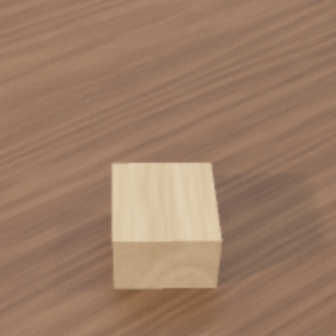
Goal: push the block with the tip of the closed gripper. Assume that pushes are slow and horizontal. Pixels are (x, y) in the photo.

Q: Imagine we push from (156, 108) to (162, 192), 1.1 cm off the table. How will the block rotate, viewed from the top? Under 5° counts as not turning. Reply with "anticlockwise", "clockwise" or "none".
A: none
